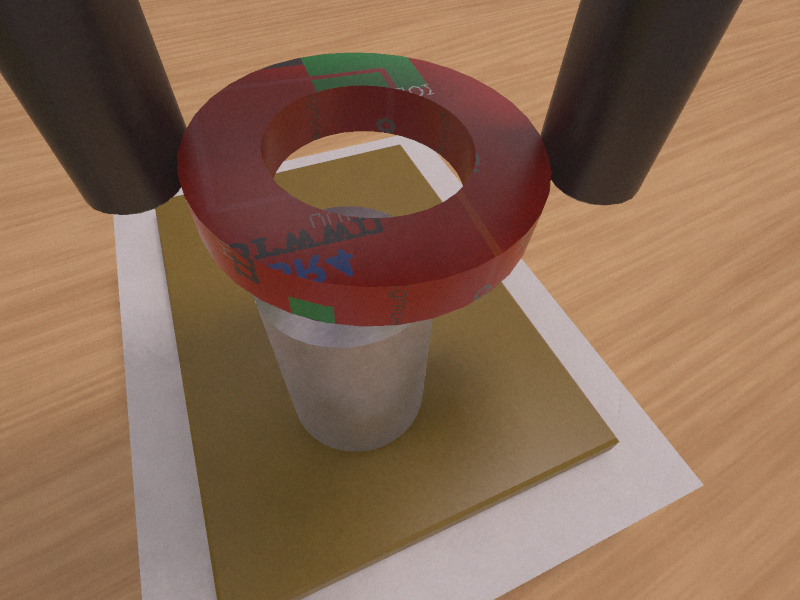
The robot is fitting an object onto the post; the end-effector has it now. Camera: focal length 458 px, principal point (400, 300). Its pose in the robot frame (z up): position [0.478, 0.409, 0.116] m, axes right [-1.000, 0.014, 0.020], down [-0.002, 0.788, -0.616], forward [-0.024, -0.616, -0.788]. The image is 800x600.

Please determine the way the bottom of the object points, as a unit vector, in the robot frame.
[0.05, -0.04, -1.00]
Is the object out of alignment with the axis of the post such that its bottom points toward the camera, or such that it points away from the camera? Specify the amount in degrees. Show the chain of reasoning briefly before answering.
If it were straight, the object would be seen about 52° from end-on
It's seen about 49° from end-on
Its rear end leans 52 - 49 = 3° toward the camera, so its bottom points away from the camera
So: 3° away
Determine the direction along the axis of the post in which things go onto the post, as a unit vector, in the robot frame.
[0.00, 0.00, -1.00]
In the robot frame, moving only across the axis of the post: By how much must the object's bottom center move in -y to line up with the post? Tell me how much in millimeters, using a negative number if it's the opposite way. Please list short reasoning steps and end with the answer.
Move right ≈ -3.8 mm, along [-1.00, -0.09, 0.00]
Move away from the camera ≈ -8.3 mm, along [0.09, -1.00, 0.00]
y: -3.8 × -0.09 + -8.3 × -1.0 = 8.6 mm
So: -8.6
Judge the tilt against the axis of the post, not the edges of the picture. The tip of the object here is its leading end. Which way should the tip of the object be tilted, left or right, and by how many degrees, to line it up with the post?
Right, 3 degrees
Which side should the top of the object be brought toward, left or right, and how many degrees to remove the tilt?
Left, 3°
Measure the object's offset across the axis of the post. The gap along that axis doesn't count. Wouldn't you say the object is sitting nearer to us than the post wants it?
No
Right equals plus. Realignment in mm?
-3.8 mm
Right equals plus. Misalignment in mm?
3.8 mm
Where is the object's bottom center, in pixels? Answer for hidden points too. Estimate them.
(369, 188)
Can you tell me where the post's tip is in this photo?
(344, 258)
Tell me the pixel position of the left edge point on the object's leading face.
(197, 191)
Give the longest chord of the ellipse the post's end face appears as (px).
160
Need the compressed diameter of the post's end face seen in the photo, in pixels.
116
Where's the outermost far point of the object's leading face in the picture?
(360, 97)
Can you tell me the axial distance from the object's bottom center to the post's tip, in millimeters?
4.2
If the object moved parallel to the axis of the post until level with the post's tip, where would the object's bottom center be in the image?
(370, 213)
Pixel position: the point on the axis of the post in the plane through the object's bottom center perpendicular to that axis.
(342, 234)
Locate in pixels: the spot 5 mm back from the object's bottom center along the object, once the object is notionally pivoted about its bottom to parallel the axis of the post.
(368, 156)
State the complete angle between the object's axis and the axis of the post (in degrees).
4
